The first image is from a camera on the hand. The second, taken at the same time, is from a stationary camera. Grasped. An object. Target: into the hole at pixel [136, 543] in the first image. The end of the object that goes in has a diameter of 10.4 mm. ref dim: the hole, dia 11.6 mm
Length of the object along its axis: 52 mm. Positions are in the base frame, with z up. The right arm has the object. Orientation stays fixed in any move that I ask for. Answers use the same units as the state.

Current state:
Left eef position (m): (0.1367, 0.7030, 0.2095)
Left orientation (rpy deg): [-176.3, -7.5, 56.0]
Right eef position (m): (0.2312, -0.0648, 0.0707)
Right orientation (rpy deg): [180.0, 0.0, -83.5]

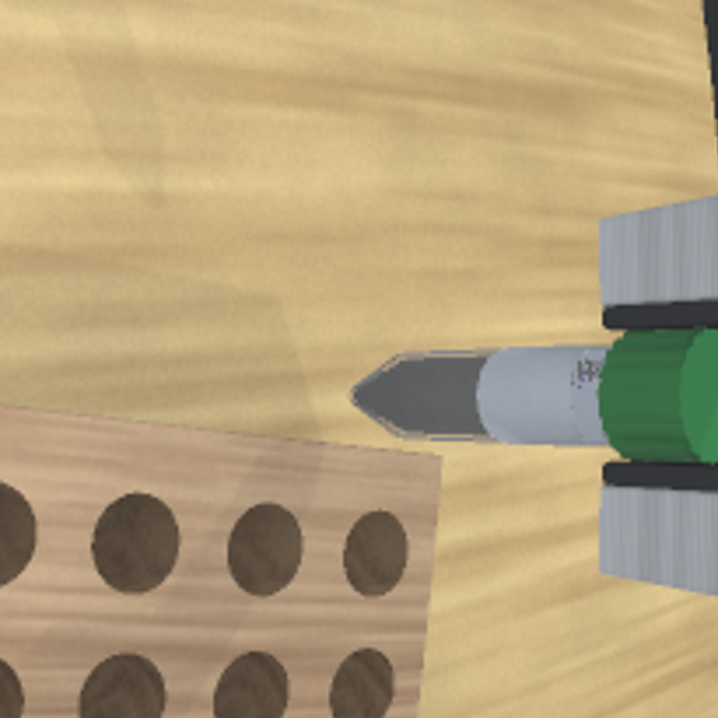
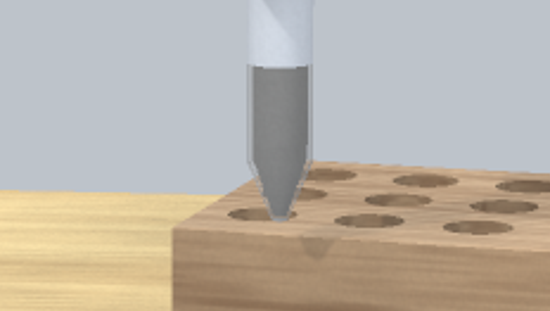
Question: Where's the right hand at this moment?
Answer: (0.2312, -0.0648, 0.0707)
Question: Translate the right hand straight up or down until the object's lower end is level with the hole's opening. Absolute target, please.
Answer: (0.2312, -0.0648, 0.0673)
